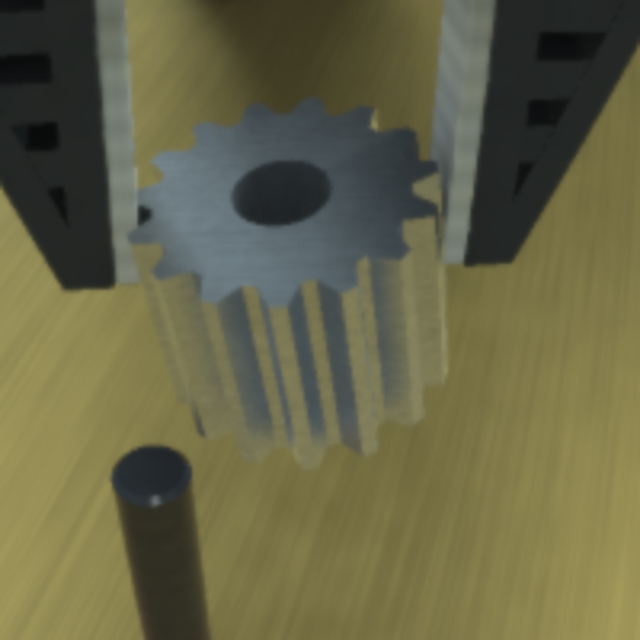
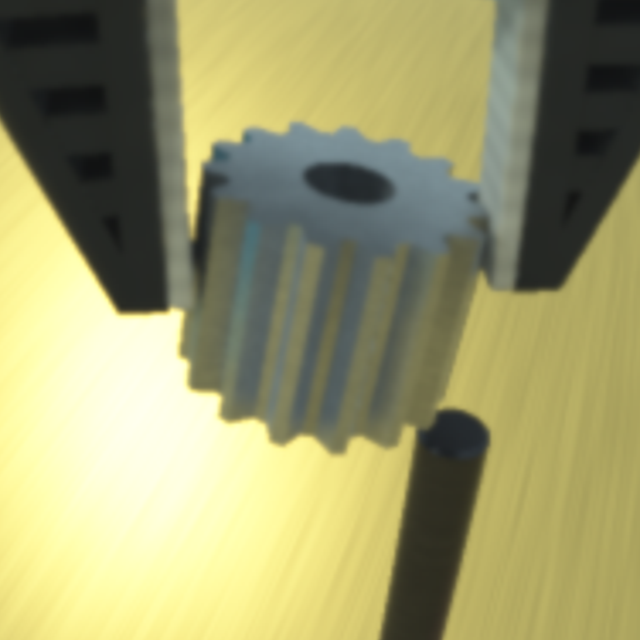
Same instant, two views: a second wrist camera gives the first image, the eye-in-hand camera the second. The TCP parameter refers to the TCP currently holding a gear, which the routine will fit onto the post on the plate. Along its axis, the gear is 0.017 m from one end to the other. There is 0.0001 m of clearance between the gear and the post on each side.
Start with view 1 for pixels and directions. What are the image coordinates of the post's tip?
x=150, y=470

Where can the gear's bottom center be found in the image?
x=310, y=356

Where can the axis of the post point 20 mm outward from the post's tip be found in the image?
x=121, y=283

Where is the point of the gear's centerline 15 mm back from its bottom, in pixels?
x=284, y=210

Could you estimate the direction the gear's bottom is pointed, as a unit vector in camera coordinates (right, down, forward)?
[0.19, 0.74, 0.64]

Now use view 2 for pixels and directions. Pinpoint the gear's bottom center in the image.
x=311, y=368

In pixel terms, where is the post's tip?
x=454, y=429

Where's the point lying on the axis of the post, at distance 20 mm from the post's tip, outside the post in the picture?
x=488, y=238

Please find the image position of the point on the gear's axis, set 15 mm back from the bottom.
x=345, y=202

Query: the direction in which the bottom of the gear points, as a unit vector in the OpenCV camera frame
[-0.14, 0.86, 0.48]

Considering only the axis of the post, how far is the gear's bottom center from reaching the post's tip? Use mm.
9.1 mm

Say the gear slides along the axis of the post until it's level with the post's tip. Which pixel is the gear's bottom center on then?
x=304, y=450

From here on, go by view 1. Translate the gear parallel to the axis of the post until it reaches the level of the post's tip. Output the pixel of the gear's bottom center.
x=311, y=435

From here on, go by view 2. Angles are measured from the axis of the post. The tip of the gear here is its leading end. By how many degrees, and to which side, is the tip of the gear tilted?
6° to the left

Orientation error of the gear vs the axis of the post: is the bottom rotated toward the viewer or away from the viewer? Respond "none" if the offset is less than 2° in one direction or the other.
toward

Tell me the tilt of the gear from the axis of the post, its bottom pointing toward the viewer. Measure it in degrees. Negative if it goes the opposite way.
5

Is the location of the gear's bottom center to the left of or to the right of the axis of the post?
left

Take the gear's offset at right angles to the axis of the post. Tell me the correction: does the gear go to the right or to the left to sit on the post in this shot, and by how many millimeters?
To the right, 12.6 millimeters

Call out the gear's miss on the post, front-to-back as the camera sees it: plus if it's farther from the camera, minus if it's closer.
-5.3 mm

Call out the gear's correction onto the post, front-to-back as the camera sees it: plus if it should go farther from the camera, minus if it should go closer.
+5.3 mm

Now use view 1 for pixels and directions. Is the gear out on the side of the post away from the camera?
Yes

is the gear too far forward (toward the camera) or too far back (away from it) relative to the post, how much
too far back, 2.4 mm

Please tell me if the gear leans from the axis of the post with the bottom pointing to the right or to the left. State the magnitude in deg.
right, 7°
